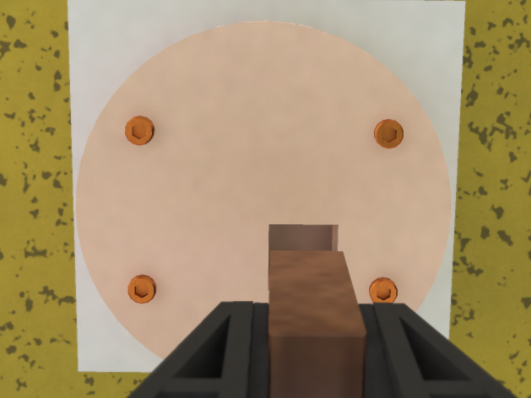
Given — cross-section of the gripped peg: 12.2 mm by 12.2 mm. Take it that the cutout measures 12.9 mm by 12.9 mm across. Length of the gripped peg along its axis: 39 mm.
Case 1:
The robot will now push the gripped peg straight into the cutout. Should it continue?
Yes. It's lined up and straight, so guide it straight in.
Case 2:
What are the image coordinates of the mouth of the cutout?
(302, 258)
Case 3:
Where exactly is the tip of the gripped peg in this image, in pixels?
(305, 285)
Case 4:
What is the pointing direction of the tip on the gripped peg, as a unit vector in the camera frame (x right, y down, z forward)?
[-0.01, -0.18, 0.98]
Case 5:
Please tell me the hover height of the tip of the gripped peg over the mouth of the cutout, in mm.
16 mm
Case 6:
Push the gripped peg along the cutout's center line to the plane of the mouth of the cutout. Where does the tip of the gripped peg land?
(302, 259)
